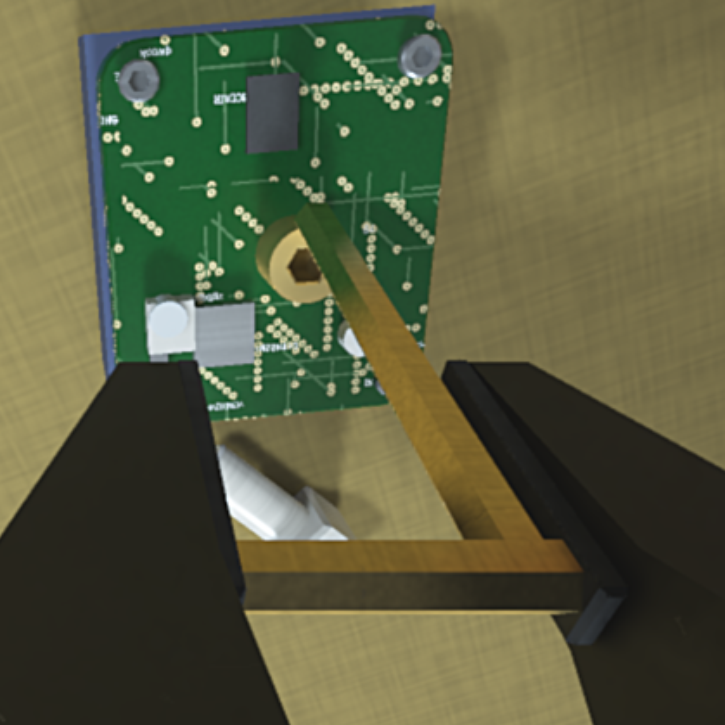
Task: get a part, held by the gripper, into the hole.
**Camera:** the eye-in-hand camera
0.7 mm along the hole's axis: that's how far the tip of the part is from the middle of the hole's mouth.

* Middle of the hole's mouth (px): (308,265)

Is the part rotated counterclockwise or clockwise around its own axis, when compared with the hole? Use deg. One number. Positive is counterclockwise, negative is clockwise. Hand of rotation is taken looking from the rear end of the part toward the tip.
-4.3
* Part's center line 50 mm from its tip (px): (464,478)

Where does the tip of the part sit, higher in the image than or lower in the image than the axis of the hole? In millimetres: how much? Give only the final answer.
Higher, 7.1 mm

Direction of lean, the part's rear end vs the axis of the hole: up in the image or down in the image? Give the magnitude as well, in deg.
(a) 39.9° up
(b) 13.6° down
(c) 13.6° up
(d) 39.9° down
b

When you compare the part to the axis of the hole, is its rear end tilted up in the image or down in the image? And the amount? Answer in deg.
Down, 13.6°

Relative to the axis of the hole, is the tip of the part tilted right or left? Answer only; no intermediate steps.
Right
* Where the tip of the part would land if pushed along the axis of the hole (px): (311,216)
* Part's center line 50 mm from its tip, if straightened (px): (530,355)

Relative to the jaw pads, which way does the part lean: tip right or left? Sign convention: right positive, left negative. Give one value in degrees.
0.0
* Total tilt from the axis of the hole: 13.8°
